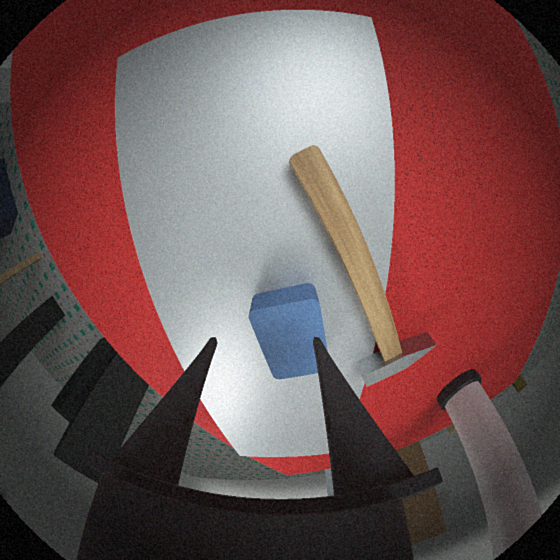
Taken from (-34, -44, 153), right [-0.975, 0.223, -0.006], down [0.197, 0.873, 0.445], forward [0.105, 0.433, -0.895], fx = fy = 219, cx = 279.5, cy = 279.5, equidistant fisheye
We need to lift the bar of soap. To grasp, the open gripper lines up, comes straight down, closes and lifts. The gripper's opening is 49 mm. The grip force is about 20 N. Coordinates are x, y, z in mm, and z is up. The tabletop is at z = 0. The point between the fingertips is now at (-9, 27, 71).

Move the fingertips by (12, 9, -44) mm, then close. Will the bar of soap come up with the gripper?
No.
